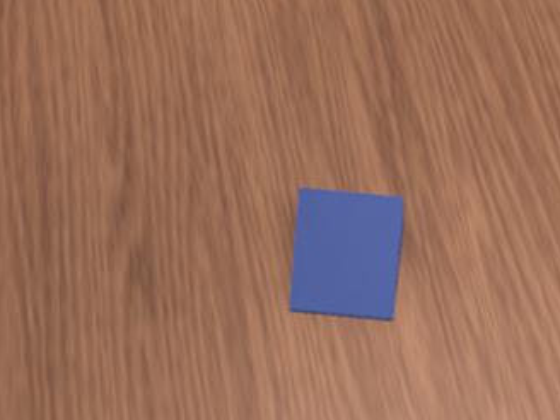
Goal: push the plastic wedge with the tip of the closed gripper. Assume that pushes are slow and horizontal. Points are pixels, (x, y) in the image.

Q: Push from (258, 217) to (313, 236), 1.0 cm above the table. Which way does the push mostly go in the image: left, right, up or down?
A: right

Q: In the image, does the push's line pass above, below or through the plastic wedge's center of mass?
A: Through it

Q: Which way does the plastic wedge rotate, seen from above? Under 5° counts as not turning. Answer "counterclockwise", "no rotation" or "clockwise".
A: no rotation
